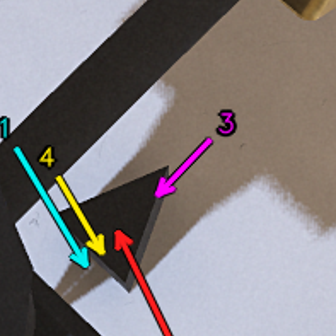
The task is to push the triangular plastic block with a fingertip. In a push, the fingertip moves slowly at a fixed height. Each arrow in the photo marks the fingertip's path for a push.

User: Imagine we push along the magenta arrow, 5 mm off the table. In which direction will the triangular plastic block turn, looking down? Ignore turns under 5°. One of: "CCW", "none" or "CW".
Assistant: none
